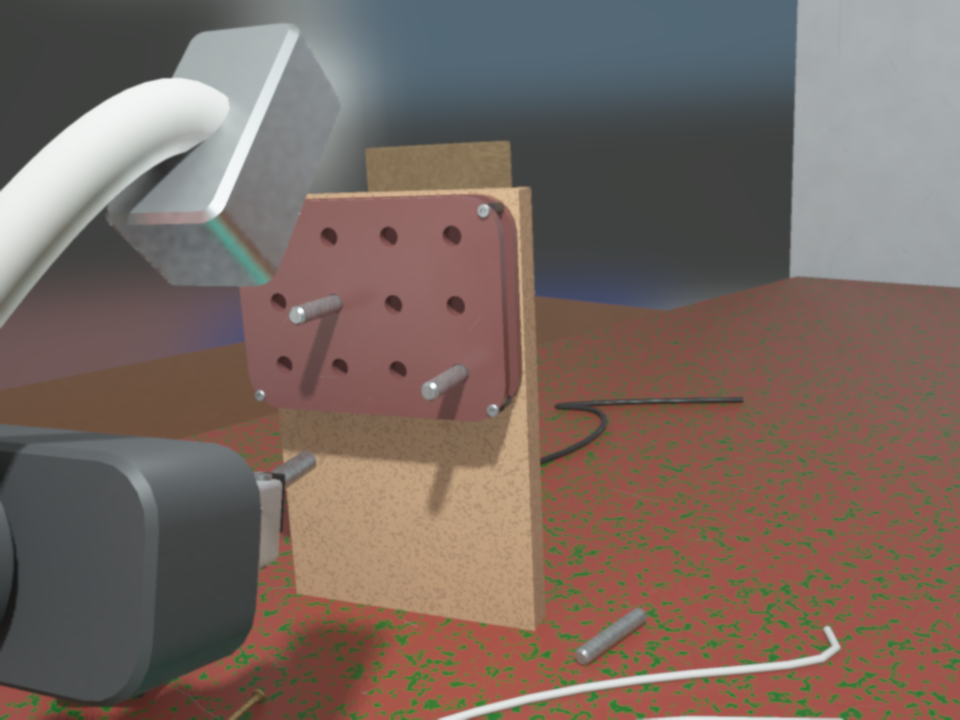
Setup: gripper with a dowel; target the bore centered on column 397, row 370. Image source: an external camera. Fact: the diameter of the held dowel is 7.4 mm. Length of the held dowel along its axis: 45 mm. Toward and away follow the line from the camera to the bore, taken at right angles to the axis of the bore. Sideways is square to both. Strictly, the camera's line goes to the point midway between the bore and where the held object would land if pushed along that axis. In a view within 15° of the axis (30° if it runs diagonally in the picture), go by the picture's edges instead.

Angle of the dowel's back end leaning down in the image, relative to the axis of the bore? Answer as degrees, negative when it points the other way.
2

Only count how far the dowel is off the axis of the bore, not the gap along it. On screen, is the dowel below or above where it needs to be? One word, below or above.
below

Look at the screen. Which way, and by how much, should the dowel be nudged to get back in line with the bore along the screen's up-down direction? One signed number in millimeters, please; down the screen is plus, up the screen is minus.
-12.6 mm

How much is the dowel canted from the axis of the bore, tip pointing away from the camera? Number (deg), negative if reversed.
-1

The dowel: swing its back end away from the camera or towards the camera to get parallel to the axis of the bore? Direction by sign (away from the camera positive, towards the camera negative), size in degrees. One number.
-1

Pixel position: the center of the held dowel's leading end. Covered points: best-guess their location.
(308, 459)

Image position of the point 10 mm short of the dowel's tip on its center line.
(292, 470)

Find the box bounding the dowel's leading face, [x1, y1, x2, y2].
[302, 452, 315, 467]

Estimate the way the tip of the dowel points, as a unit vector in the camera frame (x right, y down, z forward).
[0.37, -0.26, 0.89]

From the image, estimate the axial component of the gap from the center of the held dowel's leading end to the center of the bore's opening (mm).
77.5

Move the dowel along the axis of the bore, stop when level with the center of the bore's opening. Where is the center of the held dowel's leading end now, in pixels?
(408, 399)

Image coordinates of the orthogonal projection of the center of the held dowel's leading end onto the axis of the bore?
(295, 424)

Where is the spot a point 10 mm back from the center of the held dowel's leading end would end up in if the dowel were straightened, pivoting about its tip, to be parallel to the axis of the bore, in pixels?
(292, 469)
